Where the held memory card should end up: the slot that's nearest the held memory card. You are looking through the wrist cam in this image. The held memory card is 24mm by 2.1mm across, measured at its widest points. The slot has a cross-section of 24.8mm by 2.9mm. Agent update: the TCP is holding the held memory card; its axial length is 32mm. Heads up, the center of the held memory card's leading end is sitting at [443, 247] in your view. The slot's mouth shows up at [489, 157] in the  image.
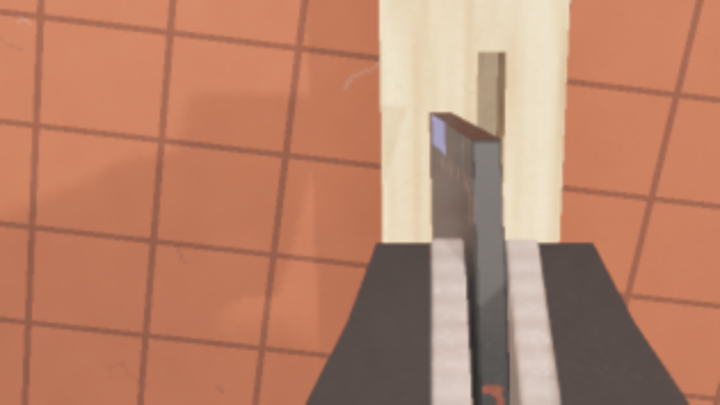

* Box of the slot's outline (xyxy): [474, 51, 506, 256]
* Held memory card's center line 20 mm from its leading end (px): [470, 291]
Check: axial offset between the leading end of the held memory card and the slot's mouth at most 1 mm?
No
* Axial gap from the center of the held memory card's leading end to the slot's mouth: 13.0 mm
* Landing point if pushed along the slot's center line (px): [441, 158]
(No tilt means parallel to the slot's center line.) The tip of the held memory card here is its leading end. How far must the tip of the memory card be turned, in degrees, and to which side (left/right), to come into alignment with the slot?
7 degrees, right
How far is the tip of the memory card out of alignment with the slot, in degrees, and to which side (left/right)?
7 degrees, left
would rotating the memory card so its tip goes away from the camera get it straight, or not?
no
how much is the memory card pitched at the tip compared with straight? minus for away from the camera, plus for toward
-31°
